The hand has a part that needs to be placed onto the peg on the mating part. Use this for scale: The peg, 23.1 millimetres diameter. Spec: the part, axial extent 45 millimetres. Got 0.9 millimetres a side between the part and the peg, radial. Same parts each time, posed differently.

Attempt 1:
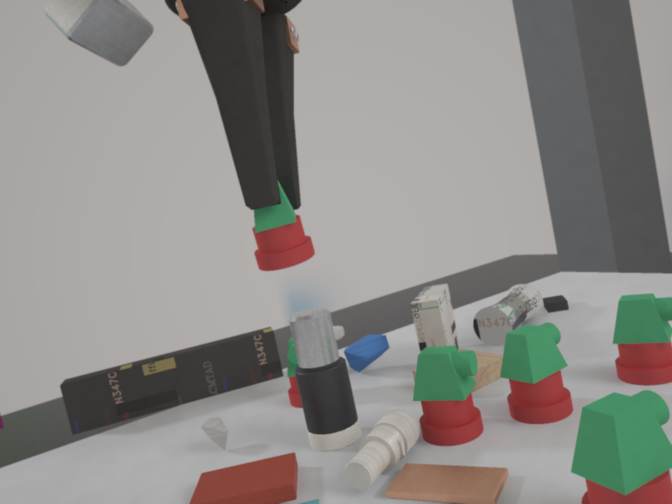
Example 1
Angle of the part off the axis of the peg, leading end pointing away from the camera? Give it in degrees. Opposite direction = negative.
9.1
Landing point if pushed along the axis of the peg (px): (298, 314)

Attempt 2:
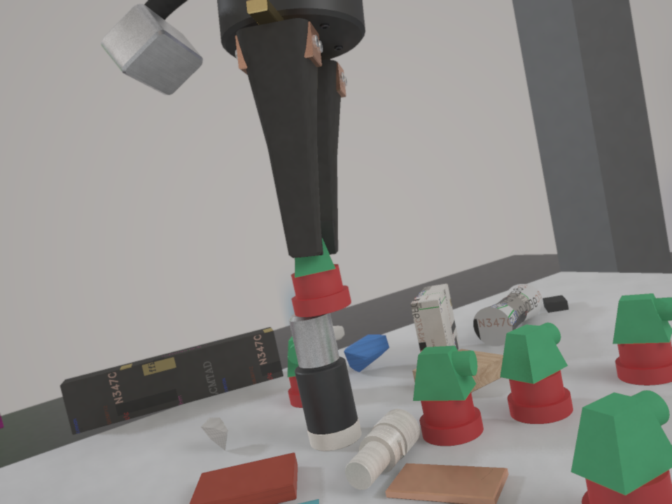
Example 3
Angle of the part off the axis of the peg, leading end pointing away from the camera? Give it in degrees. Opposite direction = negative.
1.2
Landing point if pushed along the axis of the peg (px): (323, 309)

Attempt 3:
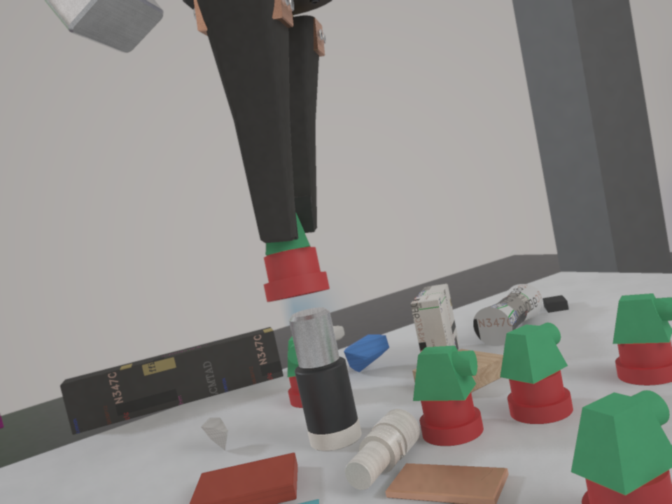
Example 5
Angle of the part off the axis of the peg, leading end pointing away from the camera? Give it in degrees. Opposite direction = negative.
-9.7
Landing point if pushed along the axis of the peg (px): (304, 324)

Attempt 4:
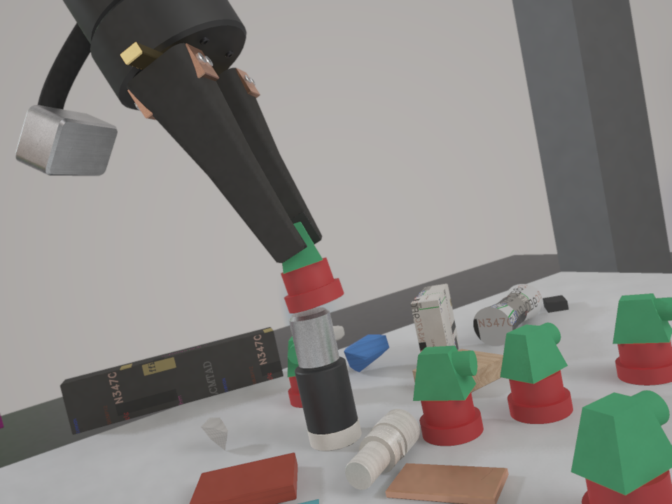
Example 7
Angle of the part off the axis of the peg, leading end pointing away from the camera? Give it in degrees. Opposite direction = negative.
-2.9
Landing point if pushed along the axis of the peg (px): (318, 310)

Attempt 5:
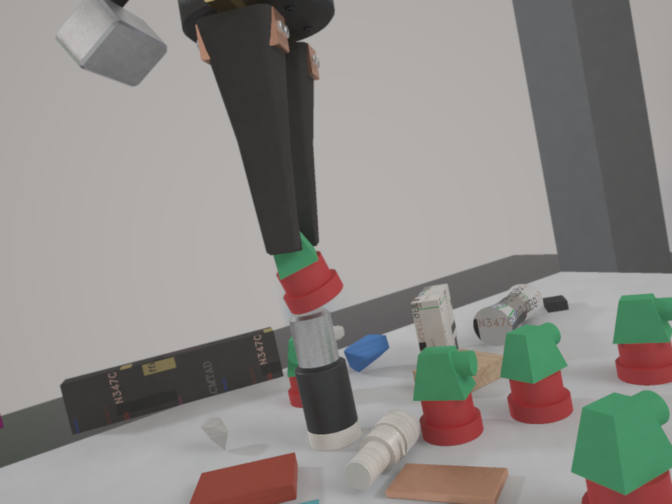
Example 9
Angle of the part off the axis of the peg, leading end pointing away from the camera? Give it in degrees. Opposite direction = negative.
8.7
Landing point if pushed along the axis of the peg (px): (320, 311)

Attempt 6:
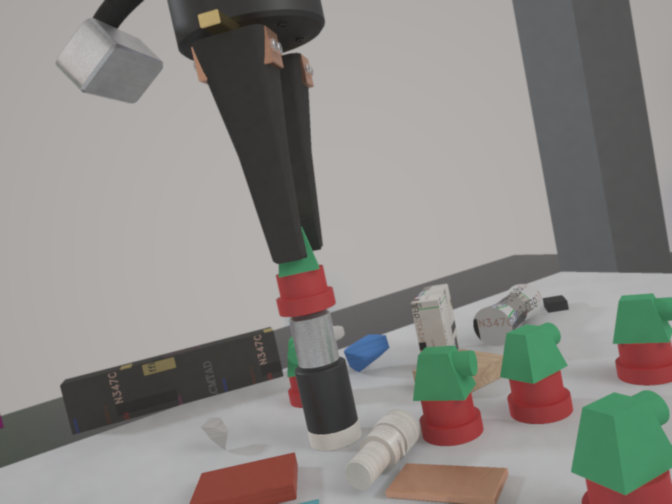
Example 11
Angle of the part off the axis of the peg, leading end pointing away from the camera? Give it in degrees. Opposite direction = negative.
0.0
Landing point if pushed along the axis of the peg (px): (308, 312)

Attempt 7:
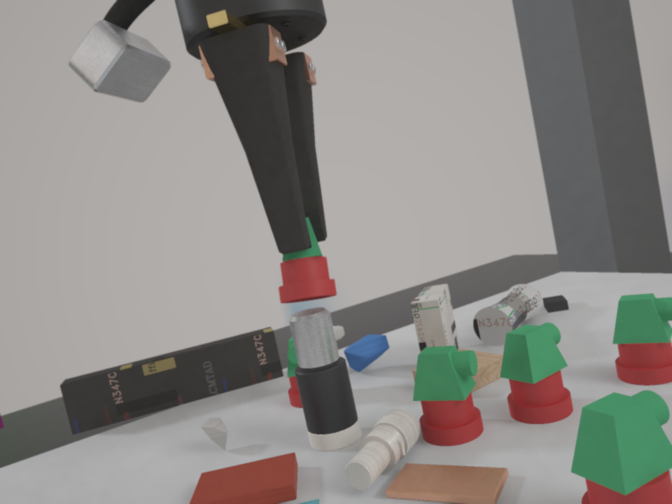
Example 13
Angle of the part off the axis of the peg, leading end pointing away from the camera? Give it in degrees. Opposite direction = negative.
-12.4
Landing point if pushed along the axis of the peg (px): (311, 309)

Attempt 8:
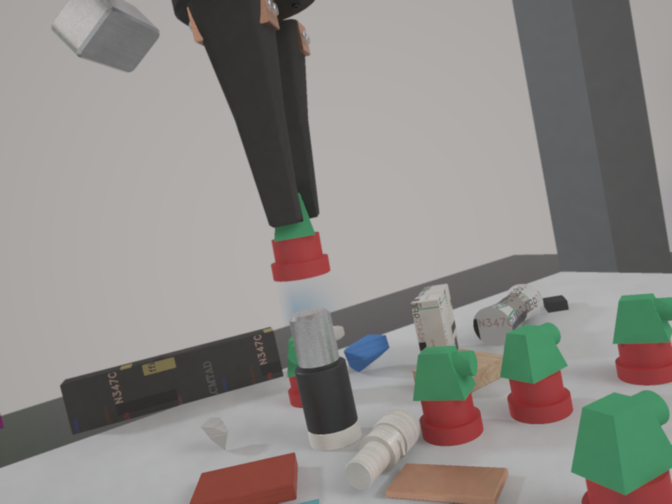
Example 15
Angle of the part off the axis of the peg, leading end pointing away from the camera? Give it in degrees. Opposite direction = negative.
1.4
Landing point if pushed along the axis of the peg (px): (309, 311)
